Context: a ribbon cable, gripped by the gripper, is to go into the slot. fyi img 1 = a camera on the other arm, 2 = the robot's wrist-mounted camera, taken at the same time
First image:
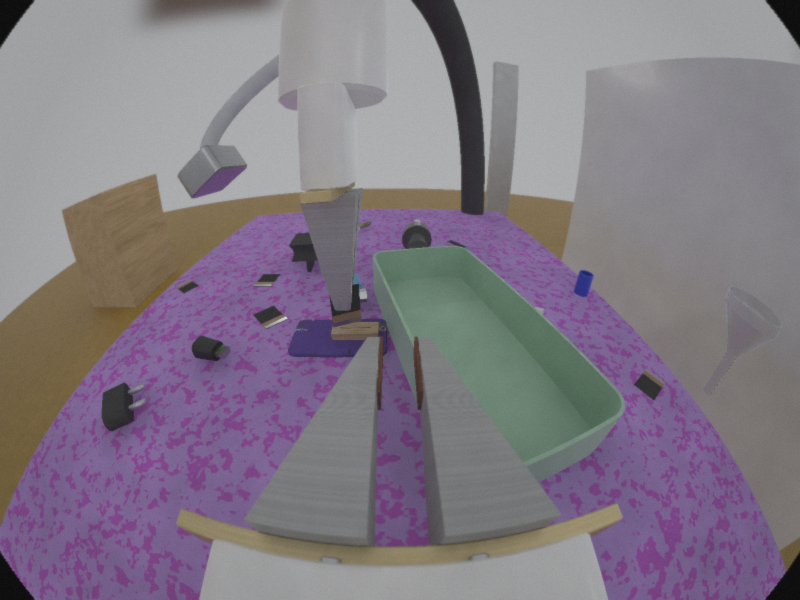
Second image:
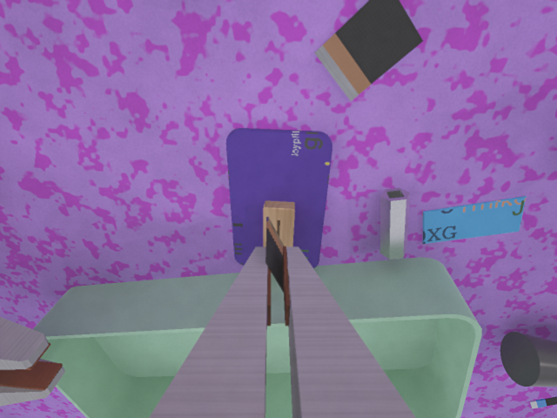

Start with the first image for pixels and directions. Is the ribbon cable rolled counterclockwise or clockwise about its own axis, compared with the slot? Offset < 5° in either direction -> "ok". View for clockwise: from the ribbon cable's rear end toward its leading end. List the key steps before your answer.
Across its leading end, its midline runs from (333, 327) to (361, 320)
Matched to the slot, that would run from (333, 324) to (362, 323)
So it's rolled about 25° counterclockwise
Answer: Counterclockwise

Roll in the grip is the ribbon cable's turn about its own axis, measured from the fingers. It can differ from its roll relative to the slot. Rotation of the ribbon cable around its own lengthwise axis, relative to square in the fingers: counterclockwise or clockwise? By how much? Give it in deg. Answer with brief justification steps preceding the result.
Across its leading end, its midline runs from (333, 327) to (361, 320)
Square in the fingers, that would run from (333, 324) to (362, 323)
So it's rolled about 25° counterclockwise
Answer: 25° counterclockwise

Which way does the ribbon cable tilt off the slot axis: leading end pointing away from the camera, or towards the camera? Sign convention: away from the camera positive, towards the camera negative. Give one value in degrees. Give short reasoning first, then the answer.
If it were straight, the ribbon cable would be seen about 55° from end-on
It's seen about 60° from end-on
Its rear end leans 60 - 55 = 5° away from the camera, so its leading end points towards the camera
Answer: -5
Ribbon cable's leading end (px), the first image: (347, 323)
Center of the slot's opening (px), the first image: (355, 327)
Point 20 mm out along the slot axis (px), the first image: (353, 306)
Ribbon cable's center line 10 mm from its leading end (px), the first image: (346, 313)
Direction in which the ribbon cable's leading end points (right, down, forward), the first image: [0.01, 0.90, 0.43]
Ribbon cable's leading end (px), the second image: (277, 235)
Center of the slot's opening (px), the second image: (278, 240)
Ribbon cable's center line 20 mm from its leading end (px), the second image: (278, 262)
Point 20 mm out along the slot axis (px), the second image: (274, 266)
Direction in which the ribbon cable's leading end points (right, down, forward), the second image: [-0.02, -0.51, 0.86]
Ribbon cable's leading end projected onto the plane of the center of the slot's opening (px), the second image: (278, 231)
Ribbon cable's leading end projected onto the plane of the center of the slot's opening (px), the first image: (348, 327)

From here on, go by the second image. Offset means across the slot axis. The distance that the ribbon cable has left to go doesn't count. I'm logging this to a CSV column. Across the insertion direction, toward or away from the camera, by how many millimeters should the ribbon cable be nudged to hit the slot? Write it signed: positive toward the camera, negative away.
-6.0

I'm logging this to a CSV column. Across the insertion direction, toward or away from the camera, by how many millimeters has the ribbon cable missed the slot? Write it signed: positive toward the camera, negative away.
6.0

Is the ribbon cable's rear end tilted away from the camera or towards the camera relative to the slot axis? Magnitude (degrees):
1° towards

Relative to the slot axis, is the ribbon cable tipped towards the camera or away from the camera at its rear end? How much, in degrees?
1° towards
